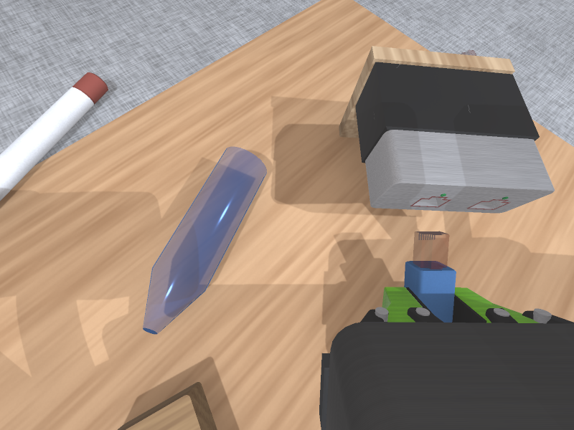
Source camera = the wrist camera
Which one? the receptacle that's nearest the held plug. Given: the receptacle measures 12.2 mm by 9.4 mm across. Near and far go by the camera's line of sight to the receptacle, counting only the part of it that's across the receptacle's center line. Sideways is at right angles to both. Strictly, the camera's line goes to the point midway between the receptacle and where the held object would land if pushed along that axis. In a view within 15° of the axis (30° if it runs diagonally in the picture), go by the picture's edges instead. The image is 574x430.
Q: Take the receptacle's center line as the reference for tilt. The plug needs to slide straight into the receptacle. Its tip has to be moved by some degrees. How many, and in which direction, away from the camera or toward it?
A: 25 degrees, away from the camera.

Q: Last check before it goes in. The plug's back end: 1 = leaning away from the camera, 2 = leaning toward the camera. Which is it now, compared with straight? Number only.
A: 1

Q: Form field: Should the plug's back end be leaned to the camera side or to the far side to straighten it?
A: The back end should be leaned 25° to the camera side.

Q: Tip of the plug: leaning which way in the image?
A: Right

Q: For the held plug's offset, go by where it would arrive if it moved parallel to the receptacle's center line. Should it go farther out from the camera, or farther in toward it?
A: Farther in toward the camera, 3 mm.

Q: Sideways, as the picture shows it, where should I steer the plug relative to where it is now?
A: Further right
